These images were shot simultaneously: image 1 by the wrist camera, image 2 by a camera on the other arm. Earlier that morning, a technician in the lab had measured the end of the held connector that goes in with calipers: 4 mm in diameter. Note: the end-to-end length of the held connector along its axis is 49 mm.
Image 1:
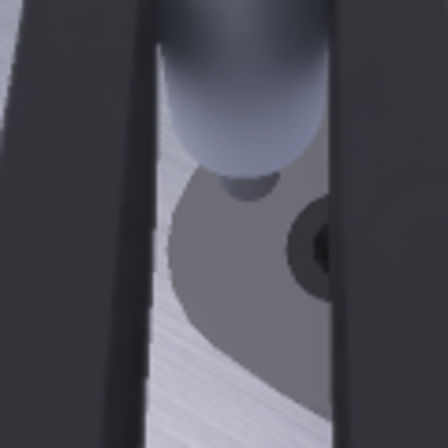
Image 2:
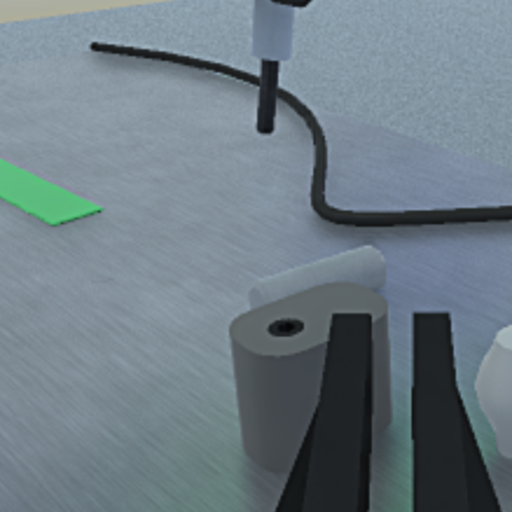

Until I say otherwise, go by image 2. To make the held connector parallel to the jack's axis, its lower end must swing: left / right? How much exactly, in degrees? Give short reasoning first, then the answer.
Lower end at (264, 132)
20 mm back along its center line: (271, 46)
If it were straight, that would be at (257, 46)
The difference has a component of 14.2 px right
At about 4.68 px/mm, that's 14.2 / 4.68 = 3.0 mm
Its rear end leans asin(3.0 / 20) = 9° that way, so its lower end points left
Answer: right, 9 deg
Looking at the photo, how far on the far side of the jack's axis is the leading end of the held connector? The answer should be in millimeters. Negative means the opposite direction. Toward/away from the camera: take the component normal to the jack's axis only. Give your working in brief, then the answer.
Lower end at (264, 132), jack at (285, 327)
Gap along the axis ≈ 52.4 mm
Pushed straight in, it lands at (282, 331)
Its miss has a component of 3.8 px towards the camera
Scale that way ≈ 1.99 px/mm
Offset = 3.8 / 1.99 = 1.9 mm
Answer: -1.9
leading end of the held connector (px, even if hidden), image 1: (249, 172)
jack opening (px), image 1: (340, 247)
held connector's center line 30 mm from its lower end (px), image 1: (244, 44)
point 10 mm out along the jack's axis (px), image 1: (326, 230)
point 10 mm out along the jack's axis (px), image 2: (282, 292)
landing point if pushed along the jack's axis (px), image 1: (341, 272)
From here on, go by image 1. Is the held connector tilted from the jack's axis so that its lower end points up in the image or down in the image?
down
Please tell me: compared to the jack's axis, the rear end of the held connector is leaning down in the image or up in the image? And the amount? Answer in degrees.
up, 4 deg
